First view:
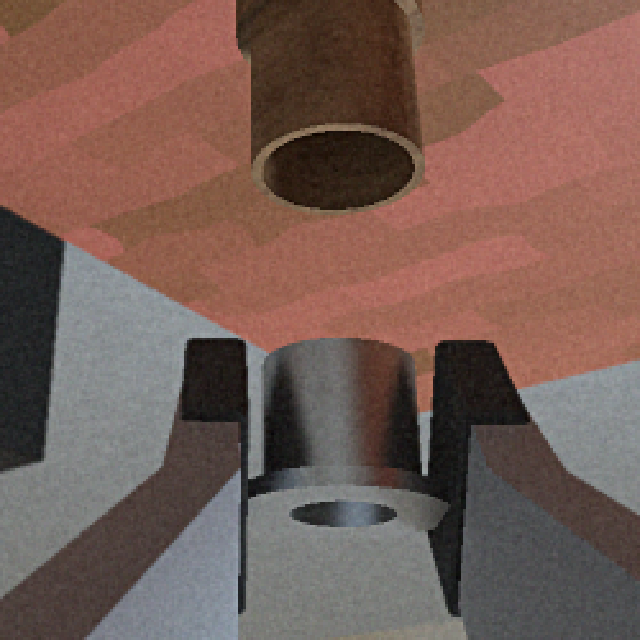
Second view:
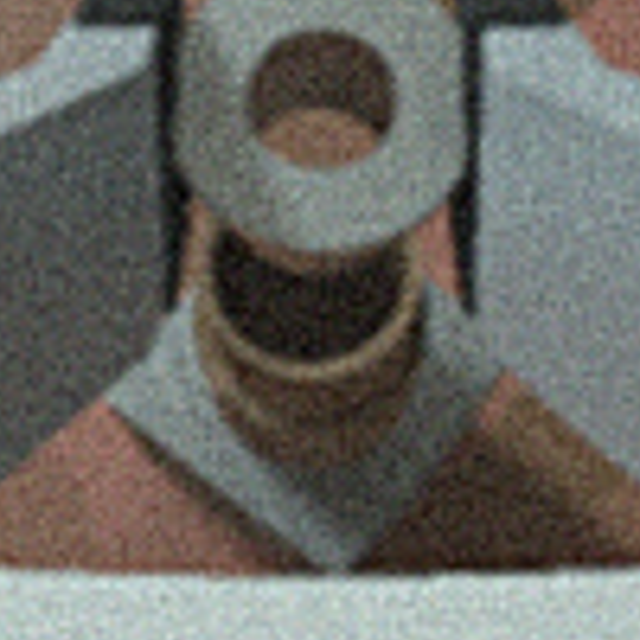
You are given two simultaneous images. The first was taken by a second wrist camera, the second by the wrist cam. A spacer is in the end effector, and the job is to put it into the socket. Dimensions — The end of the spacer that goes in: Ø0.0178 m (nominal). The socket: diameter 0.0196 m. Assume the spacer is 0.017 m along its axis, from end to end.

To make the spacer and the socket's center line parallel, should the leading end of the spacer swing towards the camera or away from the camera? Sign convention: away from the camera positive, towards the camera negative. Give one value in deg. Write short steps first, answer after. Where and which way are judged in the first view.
If it were straight, the spacer would be seen about 68° from end-on
It's seen about 70° from end-on
Its rear end leans 70 - 68 = 2° away from the camera, so its leading end points towards the camera
Answer: 2

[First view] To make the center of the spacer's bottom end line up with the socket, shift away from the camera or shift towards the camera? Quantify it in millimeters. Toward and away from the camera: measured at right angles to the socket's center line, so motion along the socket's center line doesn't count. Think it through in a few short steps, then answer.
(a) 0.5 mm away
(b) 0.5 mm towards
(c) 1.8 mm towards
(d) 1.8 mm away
The first view: leading end at (338, 365), socket at (337, 172)
The second view: leading end at (318, 173), socket at (308, 267)
Let g be the gap along the axis, d the offset away from the first view's camera, and s the offset to the right in the first view
s ≈ -1.2 mm
In the first view it looks 22.6 mm out along the axis: 0.85 g + 0.52 d = 22.6
In the second view it looks 8.0 mm out along the axis: 0.24 g + 0.97 d - 0.08 s = 8.0
Solving: g = 25.5 mm, d = 1.8 mm
Answer: c

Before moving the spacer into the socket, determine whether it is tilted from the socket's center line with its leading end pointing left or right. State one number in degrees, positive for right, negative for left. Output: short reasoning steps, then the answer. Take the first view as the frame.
Leading end at (338, 365)
10 mm back along its center line: (341, 451)
If it were straight, that would be at (342, 450)
The difference has a component of 1.8 px left
At about 8.94 px/mm, that's 1.8 / 8.94 = 0.2 mm
Its rear end leans asin(0.2 / 10) = 1° that way, so its leading end points right
Answer: 1

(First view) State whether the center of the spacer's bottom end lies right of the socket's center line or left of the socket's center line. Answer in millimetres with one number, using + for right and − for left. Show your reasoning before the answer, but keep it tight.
Leading end at (338, 365), socket at (337, 172)
Gap along the axis ≈ 25.4 mm
Pushed straight in, it lands at (328, 179)
Its miss has a component of 9.4 px left
Scale that way ≈ 7.76 px/mm
Offset = 9.4 / 7.76 = 1.2 mm
Answer: -1.2
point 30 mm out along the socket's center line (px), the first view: (350, 397)
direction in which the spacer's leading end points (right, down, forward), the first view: [0.02, -0.83, 0.55]
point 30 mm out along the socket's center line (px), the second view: (306, 177)
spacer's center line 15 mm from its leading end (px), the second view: (321, 107)
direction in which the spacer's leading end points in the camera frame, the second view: [-0.01, 0.50, 0.87]
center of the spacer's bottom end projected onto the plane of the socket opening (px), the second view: (319, 249)
